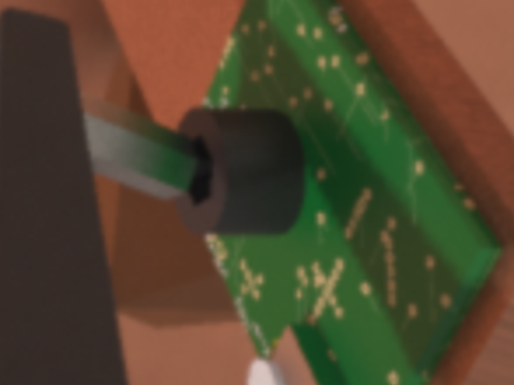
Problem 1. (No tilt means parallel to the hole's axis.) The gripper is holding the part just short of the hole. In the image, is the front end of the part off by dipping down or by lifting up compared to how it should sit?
down

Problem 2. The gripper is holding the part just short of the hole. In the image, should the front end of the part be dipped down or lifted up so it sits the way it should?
up

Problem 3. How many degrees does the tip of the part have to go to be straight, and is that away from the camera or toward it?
12°, toward the camera

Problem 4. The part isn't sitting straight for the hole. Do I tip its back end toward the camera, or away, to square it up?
Away

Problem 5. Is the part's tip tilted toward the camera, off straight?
No.
